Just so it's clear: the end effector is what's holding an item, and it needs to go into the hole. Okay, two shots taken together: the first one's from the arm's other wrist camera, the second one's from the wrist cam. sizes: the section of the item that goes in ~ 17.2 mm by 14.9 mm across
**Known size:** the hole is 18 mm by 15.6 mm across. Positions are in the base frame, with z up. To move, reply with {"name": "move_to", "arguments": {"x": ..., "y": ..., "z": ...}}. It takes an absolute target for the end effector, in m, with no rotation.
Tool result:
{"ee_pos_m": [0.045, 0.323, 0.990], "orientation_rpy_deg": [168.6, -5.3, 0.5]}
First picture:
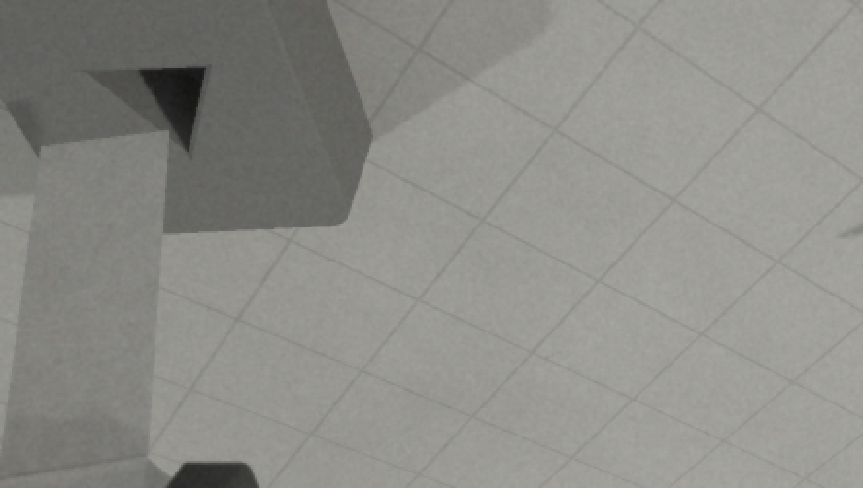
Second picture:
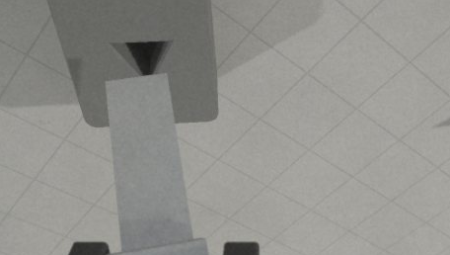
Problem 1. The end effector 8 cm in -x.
{"name": "move_to", "arguments": {"x": -0.035, "y": 0.323, "z": 0.990}}

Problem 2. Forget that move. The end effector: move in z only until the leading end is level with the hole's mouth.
{"name": "move_to", "arguments": {"x": 0.045, "y": 0.323, "z": 0.974}}
